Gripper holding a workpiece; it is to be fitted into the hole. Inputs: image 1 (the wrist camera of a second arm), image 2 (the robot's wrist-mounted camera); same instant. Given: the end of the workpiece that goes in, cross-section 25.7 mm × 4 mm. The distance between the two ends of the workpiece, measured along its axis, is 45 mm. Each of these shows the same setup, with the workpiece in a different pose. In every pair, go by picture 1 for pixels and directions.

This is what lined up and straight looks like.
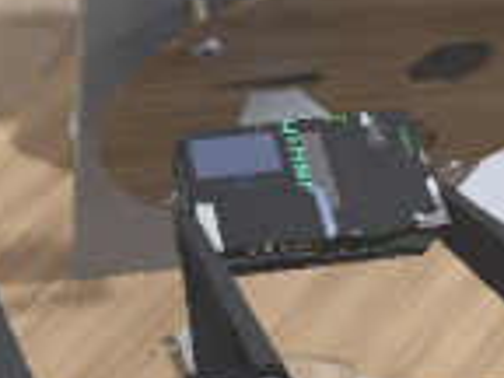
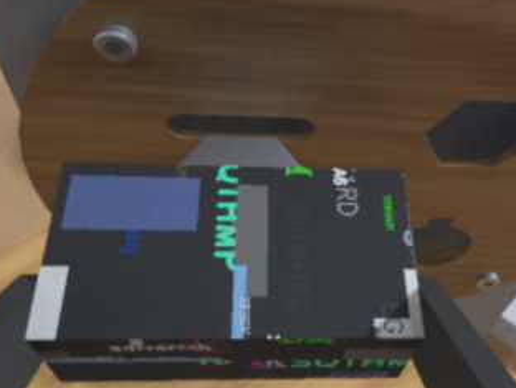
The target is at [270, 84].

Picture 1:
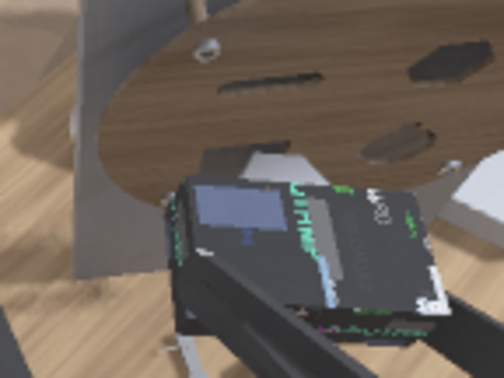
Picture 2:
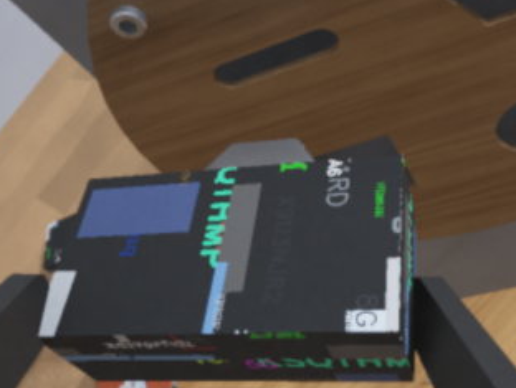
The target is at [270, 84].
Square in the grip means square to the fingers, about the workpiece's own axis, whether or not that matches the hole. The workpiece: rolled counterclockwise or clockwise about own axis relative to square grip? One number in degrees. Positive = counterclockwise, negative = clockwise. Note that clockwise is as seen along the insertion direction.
+19
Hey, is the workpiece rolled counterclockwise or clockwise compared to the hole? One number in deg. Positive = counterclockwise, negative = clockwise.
-11
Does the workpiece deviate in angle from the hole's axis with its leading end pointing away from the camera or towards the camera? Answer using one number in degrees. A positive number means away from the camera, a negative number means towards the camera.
+7
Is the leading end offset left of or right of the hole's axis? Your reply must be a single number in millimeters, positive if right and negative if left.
-3.2

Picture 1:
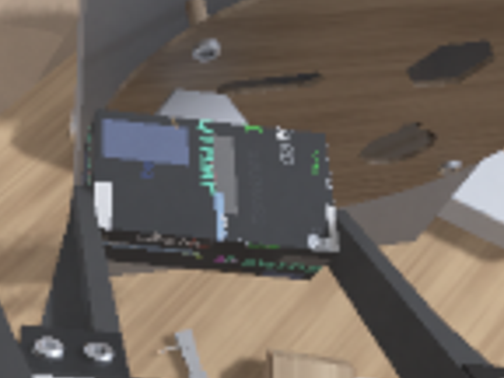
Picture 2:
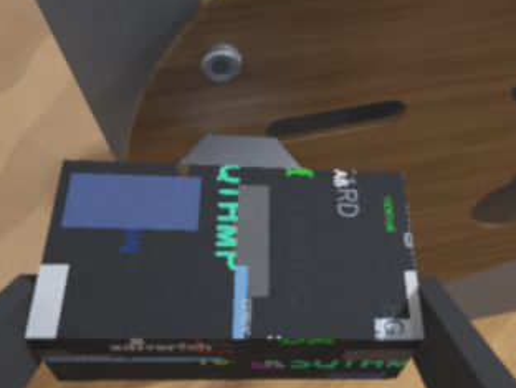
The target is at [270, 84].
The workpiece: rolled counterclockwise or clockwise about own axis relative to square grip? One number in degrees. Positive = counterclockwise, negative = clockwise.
-1
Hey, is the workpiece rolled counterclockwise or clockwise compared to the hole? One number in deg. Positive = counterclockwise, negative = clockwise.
-8
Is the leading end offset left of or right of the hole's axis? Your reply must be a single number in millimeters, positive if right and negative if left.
-18.5
